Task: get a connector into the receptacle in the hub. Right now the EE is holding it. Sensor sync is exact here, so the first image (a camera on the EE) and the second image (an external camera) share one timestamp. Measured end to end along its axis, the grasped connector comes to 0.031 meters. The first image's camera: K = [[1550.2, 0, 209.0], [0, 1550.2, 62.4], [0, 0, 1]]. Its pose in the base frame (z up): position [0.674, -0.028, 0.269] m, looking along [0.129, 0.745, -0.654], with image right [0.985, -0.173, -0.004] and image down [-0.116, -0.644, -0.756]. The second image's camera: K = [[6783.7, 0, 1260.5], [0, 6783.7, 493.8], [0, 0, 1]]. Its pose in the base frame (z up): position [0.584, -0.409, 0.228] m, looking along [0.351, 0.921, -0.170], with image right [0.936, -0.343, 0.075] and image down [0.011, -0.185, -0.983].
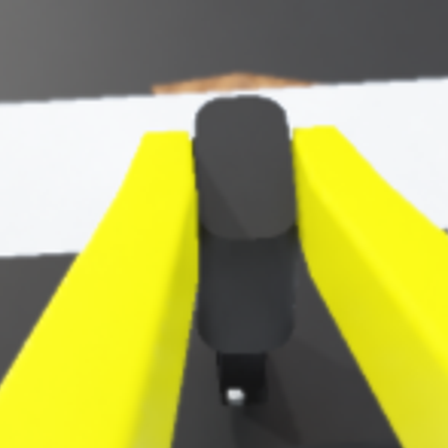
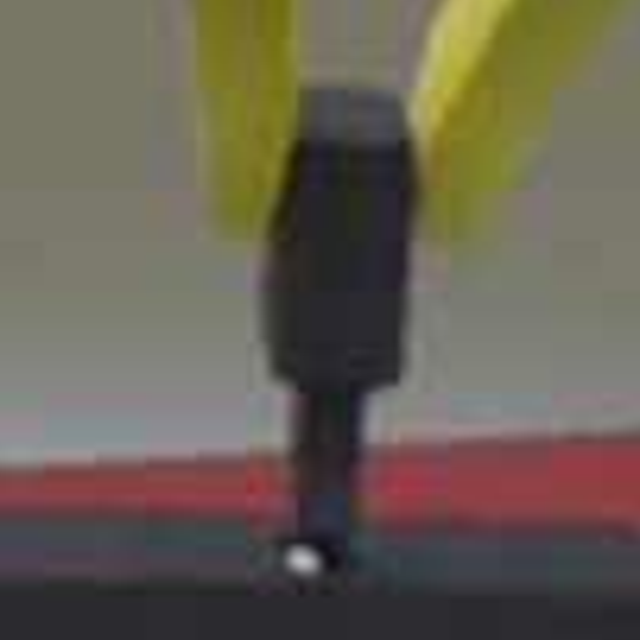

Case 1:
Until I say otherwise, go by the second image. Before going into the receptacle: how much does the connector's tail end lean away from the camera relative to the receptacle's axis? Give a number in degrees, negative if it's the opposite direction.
-6.3

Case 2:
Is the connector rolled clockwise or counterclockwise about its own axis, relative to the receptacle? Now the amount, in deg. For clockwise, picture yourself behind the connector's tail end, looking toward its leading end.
2.3° clockwise

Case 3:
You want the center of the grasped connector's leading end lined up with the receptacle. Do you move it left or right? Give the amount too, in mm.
0 mm

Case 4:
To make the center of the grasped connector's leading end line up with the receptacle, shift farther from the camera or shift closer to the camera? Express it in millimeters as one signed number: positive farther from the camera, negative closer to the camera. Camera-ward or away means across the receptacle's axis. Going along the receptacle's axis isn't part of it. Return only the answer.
0
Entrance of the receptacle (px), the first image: [239, 357]
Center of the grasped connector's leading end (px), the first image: [240, 342]
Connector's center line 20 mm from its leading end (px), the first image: [242, 231]
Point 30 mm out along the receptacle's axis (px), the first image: [242, 162]
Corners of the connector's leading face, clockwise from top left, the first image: [217, 297], [257, 295], [264, 390], [222, 392]
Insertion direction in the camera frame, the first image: [0.00, 0.76, 0.65]
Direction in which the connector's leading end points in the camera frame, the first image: [0.00, 0.68, 0.73]
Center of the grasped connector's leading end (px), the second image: [321, 515]
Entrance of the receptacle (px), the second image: [318, 552]
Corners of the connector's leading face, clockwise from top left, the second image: [284, 490], [344, 492], [358, 539], [296, 538]
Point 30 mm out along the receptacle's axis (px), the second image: [339, 151]
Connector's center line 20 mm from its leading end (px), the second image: [336, 253]
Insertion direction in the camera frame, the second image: [-0.08, 0.98, 0.17]
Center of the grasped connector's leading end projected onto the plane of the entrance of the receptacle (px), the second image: [319, 553]
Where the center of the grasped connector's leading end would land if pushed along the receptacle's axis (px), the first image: [240, 359]
